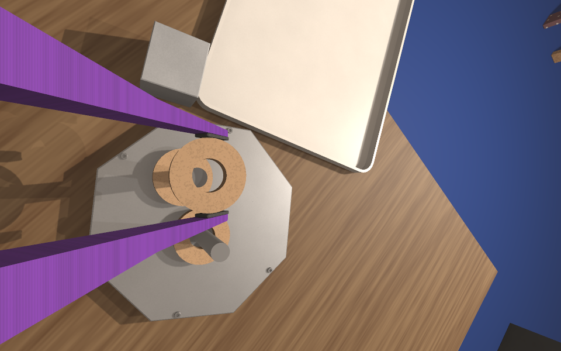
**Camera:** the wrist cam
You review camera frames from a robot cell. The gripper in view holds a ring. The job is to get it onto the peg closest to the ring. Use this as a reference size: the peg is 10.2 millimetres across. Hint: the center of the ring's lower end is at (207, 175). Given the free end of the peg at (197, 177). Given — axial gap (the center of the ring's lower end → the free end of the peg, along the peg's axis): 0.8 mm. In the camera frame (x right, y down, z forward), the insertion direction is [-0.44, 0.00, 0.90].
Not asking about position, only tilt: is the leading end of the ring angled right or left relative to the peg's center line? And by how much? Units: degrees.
2° right
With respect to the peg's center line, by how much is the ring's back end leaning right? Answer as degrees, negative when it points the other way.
-2
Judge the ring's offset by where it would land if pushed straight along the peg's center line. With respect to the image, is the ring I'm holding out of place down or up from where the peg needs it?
up
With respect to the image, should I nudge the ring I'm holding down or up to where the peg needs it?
down
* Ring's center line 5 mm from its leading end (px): (208, 175)
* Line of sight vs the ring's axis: 10°
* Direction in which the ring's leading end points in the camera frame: [-0.41, 0.00, 0.91]
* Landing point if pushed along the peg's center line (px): (206, 175)
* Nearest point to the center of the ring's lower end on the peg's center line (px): (197, 177)
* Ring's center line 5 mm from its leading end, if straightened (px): (209, 175)
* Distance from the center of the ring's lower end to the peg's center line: 5 mm
